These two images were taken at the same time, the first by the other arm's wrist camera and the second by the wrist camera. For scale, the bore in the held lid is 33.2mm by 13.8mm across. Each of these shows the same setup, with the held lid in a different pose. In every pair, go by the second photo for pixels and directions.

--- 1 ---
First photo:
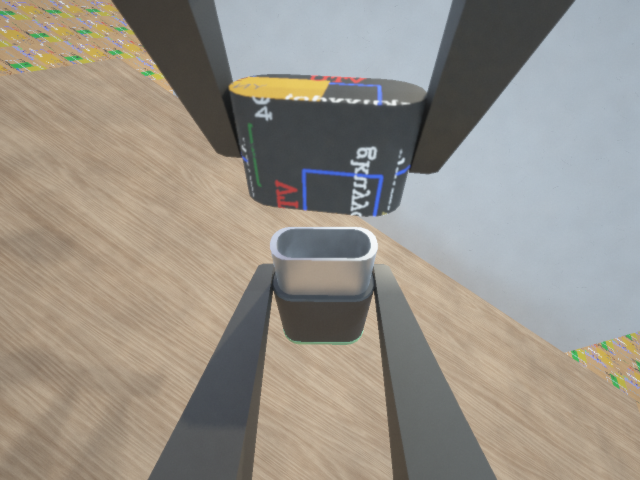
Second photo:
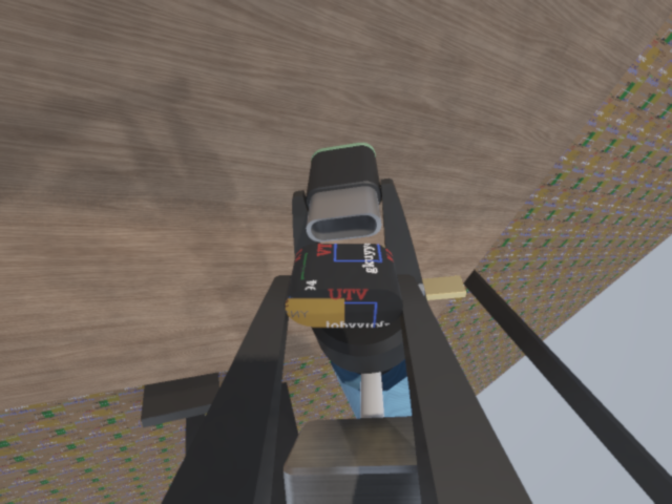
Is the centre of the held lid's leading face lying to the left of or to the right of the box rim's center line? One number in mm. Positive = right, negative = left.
0.0
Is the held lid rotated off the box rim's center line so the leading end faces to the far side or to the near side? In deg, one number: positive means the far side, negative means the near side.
7
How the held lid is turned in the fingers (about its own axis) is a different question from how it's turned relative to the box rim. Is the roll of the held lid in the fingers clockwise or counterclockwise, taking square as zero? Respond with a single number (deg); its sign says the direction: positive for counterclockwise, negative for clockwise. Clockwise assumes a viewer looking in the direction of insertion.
0
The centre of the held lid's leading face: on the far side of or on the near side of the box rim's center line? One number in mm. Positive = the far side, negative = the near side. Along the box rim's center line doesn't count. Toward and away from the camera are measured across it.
0.0
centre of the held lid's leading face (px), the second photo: x=343, y=262
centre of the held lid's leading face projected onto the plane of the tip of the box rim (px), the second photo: x=343, y=228

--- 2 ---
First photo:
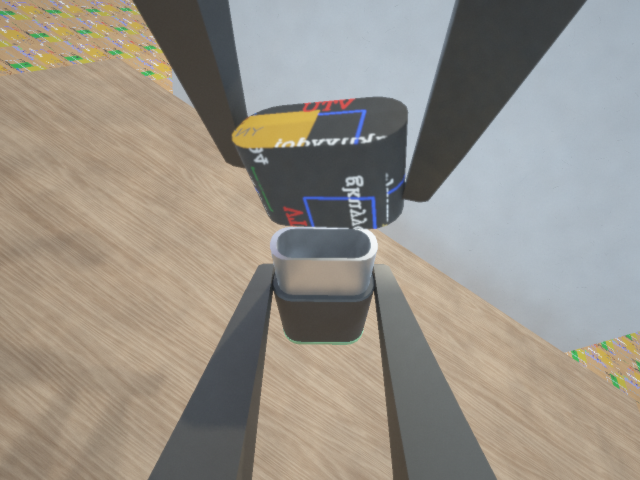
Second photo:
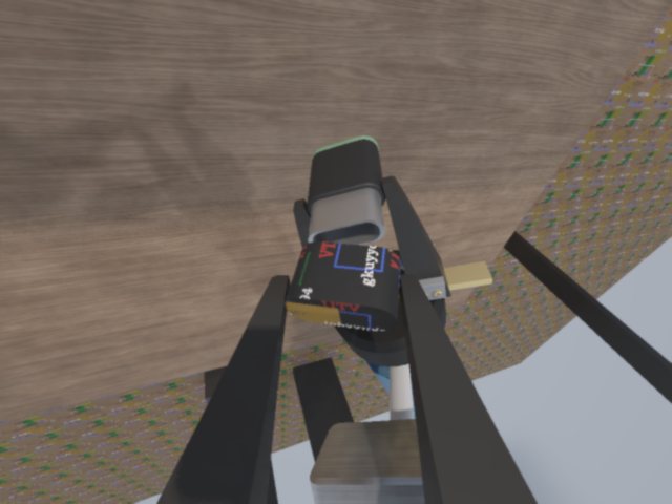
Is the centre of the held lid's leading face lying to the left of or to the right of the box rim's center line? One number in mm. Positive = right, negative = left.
1.5
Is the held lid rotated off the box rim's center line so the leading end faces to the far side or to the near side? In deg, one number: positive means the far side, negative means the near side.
-3
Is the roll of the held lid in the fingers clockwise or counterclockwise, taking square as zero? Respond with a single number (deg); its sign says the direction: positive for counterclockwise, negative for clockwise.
5
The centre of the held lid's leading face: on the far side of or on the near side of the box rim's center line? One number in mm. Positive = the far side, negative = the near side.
-3.0
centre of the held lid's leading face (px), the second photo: x=350, y=258
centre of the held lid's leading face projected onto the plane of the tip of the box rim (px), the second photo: x=349, y=232

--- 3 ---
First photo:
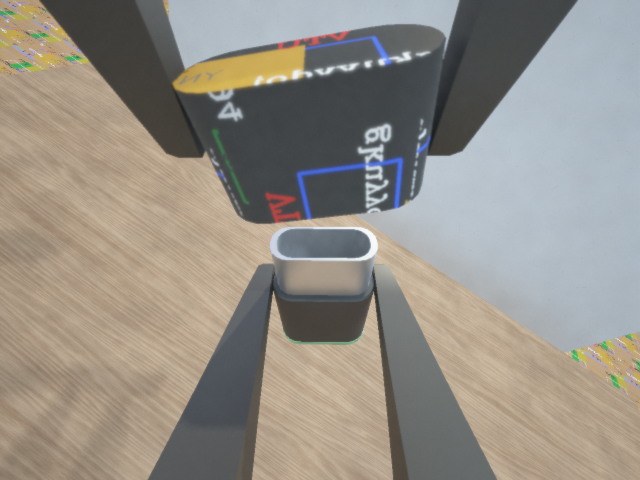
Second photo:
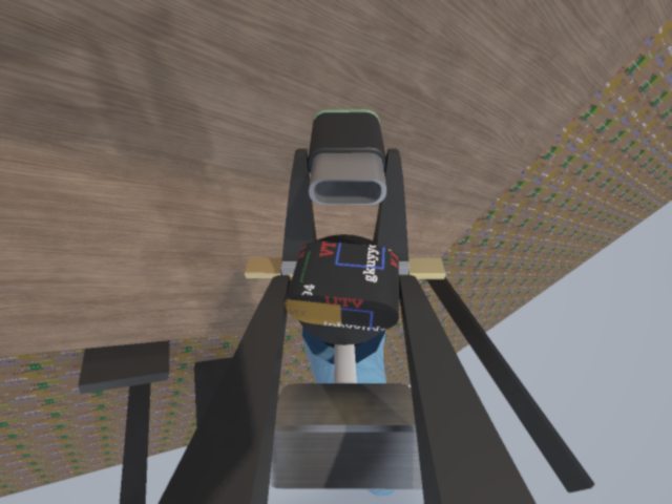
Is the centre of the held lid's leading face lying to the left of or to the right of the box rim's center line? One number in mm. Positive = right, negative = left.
-0.2
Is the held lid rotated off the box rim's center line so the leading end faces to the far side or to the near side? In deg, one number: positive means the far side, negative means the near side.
1
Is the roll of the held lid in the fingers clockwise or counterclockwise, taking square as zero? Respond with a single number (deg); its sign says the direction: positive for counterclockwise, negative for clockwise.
1
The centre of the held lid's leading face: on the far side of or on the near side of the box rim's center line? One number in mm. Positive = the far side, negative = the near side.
9.6
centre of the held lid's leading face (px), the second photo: x=348, y=259
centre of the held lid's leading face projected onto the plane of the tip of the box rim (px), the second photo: x=347, y=210

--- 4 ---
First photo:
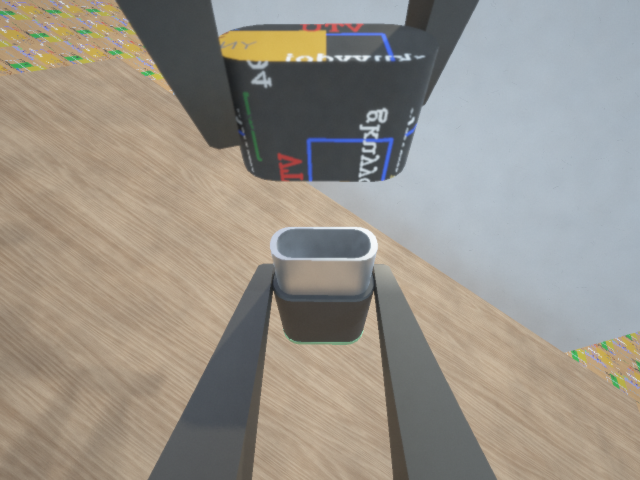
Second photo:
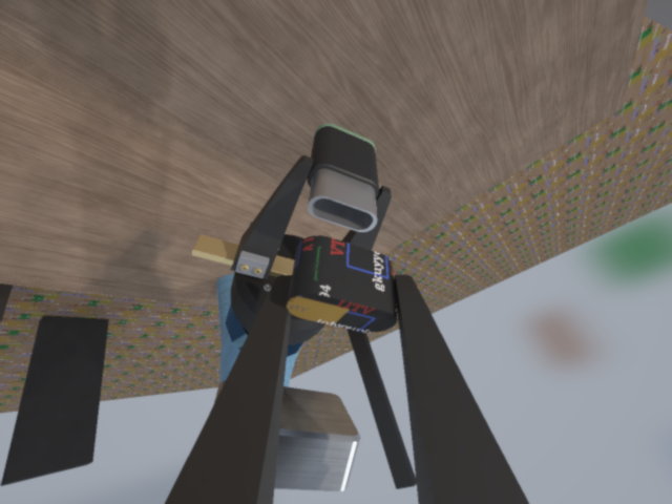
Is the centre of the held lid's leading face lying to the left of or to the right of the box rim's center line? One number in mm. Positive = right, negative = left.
1.4
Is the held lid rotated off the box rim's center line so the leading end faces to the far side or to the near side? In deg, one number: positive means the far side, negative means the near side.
-2
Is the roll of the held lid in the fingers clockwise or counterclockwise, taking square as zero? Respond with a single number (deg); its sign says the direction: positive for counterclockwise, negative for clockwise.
-24
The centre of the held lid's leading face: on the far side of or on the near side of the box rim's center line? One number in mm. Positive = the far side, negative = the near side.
-2.9
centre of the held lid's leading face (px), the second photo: x=345, y=258
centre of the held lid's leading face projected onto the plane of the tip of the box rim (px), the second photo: x=346, y=210
